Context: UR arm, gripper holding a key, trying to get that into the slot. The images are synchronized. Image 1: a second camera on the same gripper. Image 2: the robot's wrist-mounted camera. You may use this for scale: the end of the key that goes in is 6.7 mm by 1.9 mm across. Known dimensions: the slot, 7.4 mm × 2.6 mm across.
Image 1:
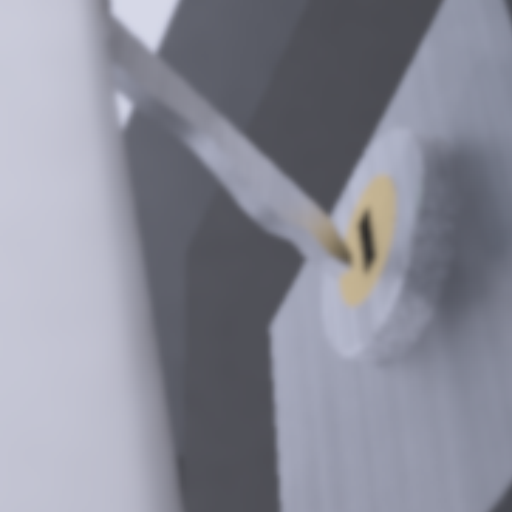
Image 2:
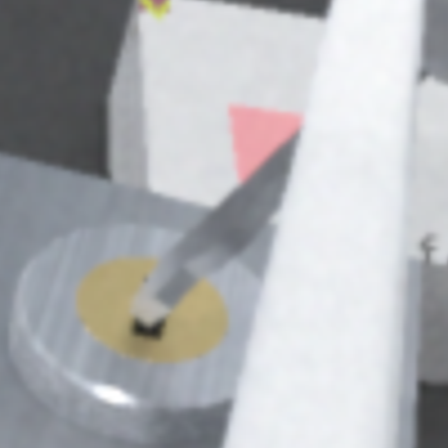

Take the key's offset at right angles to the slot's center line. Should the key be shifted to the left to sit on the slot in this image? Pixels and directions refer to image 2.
No

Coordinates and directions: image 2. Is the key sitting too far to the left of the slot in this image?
Yes

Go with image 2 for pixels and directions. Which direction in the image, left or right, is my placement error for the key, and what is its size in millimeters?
Left, 1 mm

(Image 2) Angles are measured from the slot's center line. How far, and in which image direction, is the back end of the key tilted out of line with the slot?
27° to the right

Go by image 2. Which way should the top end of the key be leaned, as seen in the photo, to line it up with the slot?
Left

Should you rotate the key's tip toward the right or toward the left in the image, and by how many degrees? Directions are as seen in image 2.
Toward the right, 27°

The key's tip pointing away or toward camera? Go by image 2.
toward

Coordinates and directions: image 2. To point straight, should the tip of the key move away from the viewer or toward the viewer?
away

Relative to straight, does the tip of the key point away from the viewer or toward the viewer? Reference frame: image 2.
toward

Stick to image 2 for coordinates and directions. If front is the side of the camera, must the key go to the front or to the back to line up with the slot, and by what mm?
To the back, 4 mm.
